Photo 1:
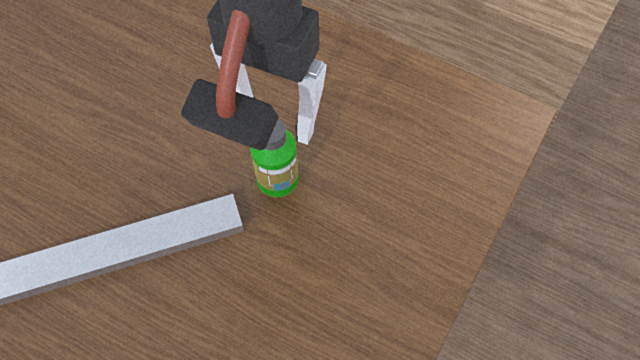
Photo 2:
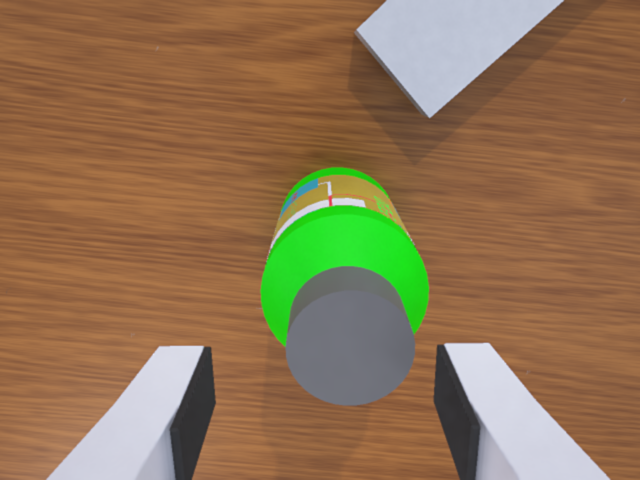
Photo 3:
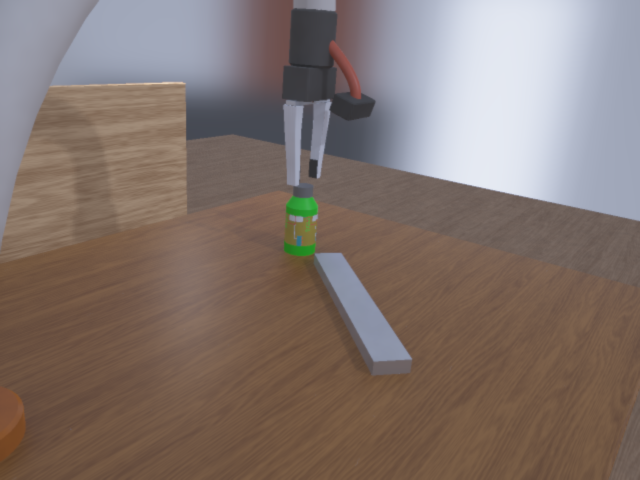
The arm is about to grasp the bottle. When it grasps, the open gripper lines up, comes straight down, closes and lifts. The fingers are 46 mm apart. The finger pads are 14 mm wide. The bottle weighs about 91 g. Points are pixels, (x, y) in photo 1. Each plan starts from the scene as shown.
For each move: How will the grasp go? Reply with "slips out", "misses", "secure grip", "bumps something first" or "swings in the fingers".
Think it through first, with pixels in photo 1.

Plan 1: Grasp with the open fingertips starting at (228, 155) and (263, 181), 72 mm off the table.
Way in: clear.
Between the pads: nothing. They close 11 mm to the side of it.
Answer: misses

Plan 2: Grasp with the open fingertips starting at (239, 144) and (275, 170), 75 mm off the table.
Way in: clear.
The fingers overlap it by 3 mm from their tips.
They meet a corner or a slope.
That's too steep for friction to hold.
Answer: slips out

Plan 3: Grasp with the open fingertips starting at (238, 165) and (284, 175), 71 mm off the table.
Way in: clear.
Between the pads: nothing. They close 4 mm to the side of it.
Answer: misses
